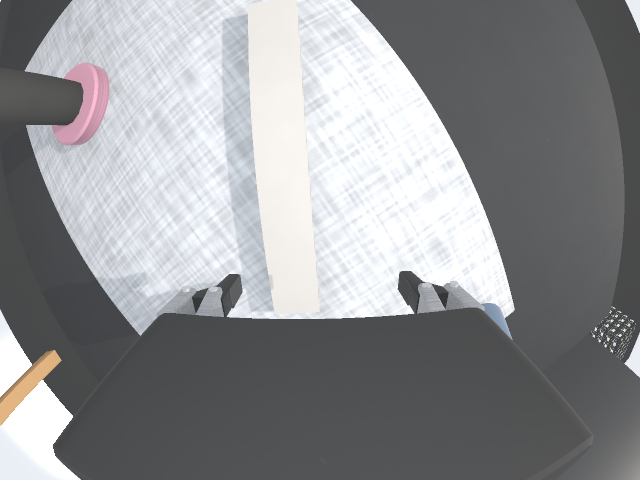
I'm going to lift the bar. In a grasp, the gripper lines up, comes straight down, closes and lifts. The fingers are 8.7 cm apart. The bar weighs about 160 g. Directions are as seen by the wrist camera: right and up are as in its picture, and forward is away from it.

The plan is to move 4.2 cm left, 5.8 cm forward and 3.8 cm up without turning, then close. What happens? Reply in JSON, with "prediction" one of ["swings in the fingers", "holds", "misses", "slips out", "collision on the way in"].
{"prediction": "holds"}

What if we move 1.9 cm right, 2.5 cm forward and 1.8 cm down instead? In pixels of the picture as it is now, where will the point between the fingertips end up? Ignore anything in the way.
(349, 304)

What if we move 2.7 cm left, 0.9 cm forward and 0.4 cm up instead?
(272, 273)

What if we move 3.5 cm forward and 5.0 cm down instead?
(320, 343)

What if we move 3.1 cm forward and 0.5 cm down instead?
(320, 282)

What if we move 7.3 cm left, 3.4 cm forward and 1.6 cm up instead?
(216, 250)

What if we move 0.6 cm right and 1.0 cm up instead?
(330, 263)

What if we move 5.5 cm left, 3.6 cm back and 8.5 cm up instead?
(202, 107)

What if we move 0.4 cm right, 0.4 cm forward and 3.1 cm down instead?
(326, 333)
